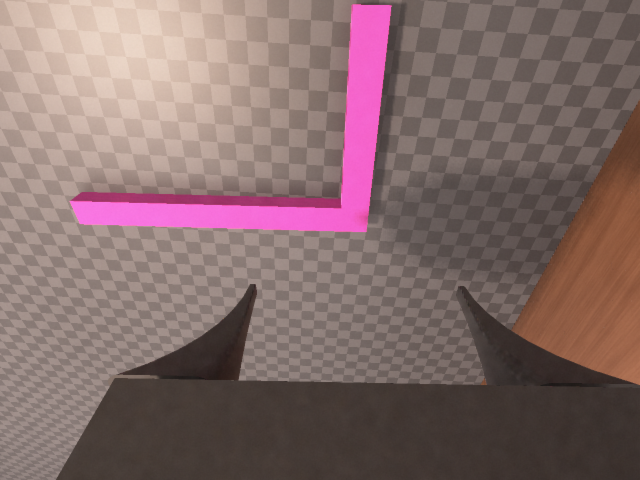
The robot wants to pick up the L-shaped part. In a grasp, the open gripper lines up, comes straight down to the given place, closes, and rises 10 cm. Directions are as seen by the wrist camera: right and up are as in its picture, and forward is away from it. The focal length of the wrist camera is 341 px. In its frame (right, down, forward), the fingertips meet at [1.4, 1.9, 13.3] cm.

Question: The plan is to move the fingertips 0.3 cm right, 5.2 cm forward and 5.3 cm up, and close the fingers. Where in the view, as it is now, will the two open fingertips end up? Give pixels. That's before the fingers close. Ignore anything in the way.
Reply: [280, 178] and [424, 178]

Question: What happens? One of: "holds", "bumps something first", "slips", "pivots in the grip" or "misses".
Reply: holds
